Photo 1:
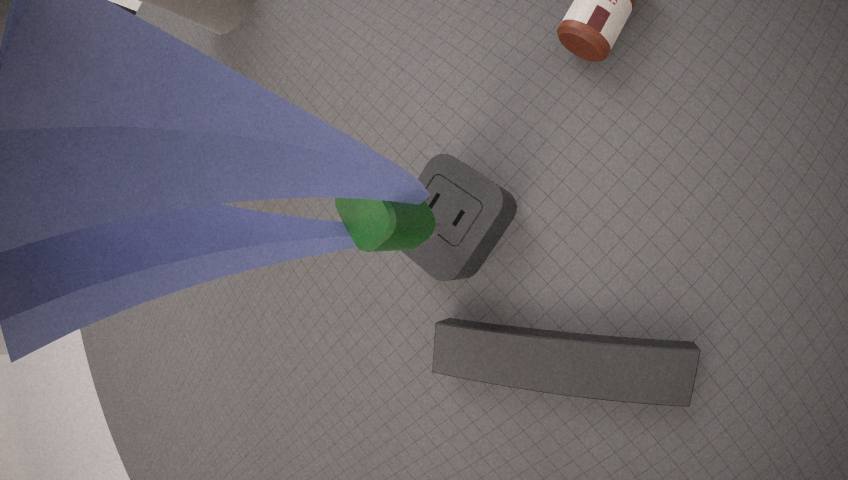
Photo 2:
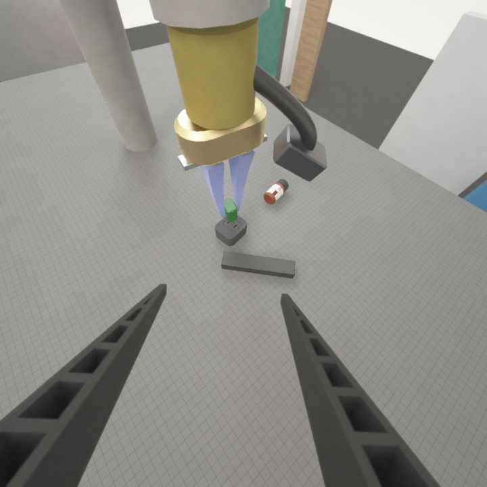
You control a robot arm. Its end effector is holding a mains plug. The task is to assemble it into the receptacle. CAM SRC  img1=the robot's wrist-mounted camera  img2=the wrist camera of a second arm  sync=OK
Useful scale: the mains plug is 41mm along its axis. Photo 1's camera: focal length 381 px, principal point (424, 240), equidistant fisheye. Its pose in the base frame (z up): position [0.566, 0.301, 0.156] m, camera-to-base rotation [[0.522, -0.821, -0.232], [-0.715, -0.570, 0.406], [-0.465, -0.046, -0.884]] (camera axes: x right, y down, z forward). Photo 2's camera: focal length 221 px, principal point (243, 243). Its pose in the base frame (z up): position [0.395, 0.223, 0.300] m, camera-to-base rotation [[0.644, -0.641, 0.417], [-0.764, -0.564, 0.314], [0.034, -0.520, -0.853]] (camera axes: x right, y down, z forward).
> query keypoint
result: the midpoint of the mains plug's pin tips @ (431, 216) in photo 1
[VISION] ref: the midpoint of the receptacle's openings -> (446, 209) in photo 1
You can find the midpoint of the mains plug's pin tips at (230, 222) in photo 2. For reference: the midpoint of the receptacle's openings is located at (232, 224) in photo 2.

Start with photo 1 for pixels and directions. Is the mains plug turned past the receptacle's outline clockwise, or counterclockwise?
clockwise
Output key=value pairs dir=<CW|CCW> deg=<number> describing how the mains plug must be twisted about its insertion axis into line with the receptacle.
dir=CCW deg=21
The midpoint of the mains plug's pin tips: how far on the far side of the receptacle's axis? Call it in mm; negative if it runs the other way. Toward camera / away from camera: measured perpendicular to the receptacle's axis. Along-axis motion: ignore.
0.6
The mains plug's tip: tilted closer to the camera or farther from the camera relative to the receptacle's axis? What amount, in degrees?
closer, 1 deg
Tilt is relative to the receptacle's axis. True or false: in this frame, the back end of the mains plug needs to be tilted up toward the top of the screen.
True
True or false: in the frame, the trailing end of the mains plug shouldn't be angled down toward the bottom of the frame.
True
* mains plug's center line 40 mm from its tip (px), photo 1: (362, 209)
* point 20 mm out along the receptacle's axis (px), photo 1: (422, 202)
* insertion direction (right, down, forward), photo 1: [0.46, 0.05, 0.88]
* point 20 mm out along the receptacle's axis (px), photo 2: (232, 215)
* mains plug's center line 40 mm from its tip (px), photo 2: (229, 205)
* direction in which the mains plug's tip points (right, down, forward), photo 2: [0.00, 0.48, 0.88]
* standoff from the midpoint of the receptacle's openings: 9.5 mm
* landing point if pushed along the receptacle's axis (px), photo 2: (230, 225)
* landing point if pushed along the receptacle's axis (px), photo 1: (442, 218)
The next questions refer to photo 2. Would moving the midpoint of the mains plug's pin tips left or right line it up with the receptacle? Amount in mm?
right, 2.1 mm
